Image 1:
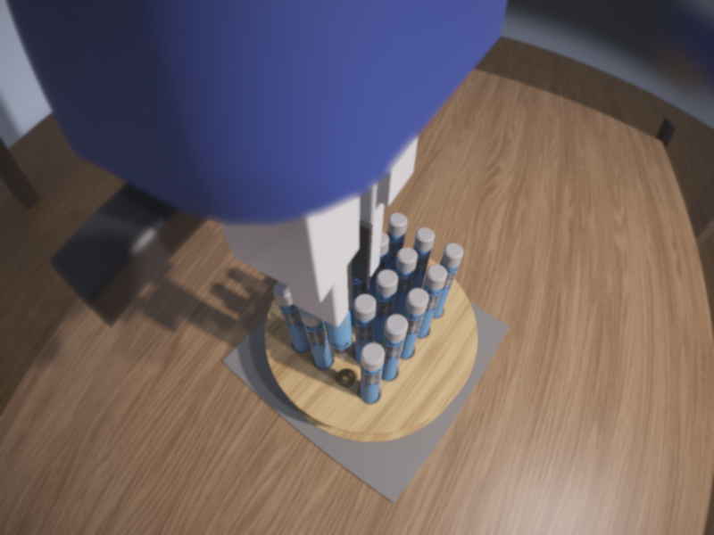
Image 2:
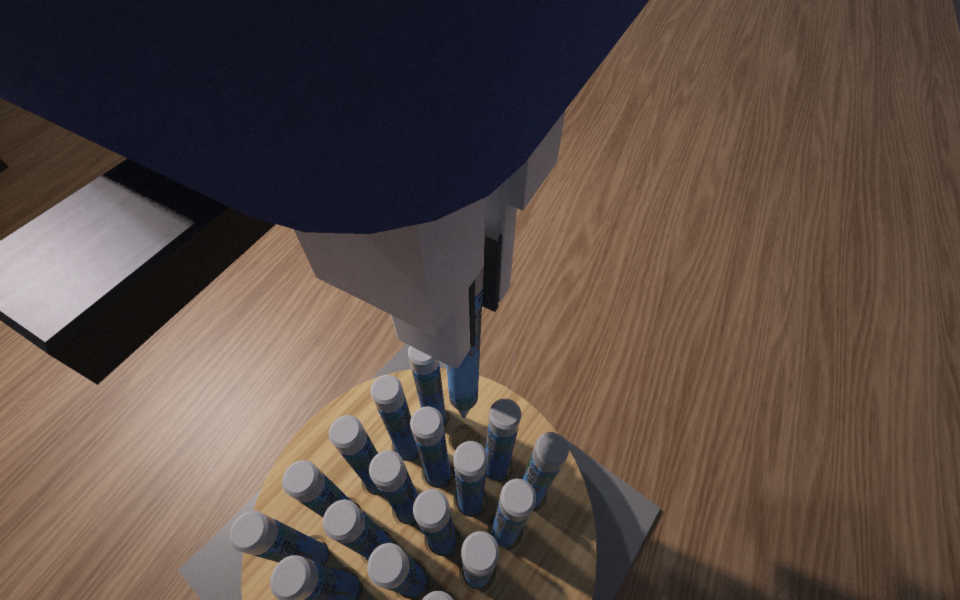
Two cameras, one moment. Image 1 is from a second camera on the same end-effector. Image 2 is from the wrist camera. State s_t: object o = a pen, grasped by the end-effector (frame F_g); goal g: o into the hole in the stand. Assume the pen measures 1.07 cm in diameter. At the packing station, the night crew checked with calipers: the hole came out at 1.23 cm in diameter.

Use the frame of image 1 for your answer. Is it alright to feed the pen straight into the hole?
Yes. It's lined up and straight, so guide it straight in.

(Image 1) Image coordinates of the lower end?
(343,358)

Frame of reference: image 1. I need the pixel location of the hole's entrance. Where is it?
(345,376)

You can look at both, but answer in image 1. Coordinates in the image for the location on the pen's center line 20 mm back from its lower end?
(341,344)

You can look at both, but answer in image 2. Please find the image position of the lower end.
(464,416)

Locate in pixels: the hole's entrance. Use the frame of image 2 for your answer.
(464,439)

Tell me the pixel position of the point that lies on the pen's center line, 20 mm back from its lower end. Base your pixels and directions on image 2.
(463,397)

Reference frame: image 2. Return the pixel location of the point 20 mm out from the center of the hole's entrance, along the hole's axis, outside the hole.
(464,425)

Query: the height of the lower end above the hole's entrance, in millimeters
29.7

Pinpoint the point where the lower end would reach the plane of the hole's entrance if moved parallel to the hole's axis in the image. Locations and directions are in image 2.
(464,439)

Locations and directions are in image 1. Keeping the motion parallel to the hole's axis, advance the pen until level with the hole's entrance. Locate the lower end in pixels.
(345,376)
